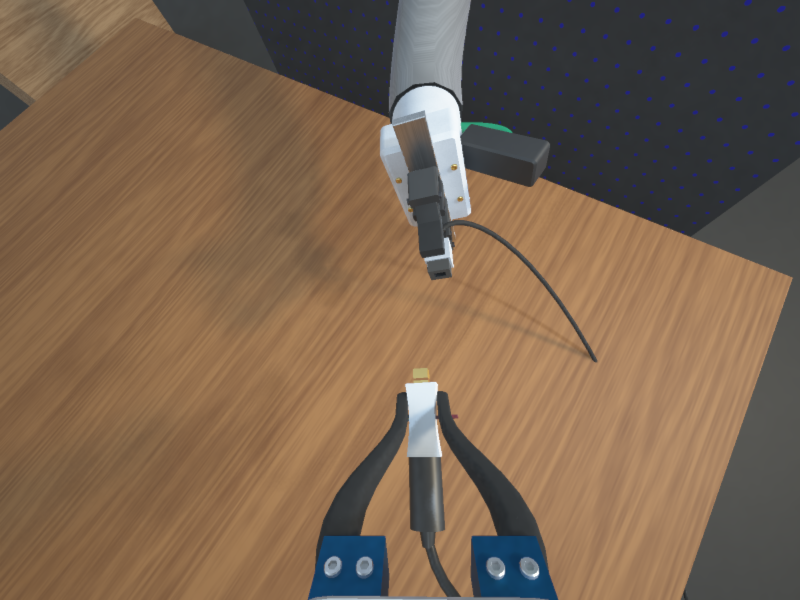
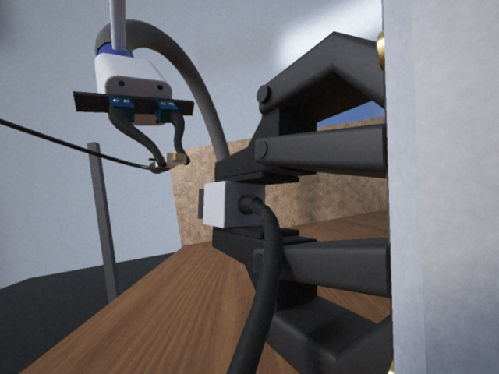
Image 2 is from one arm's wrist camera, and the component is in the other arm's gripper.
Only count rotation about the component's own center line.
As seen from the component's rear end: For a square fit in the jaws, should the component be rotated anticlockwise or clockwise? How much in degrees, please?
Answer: 11° clockwise
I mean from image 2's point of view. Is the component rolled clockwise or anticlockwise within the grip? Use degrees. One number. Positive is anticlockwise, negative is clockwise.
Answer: -11
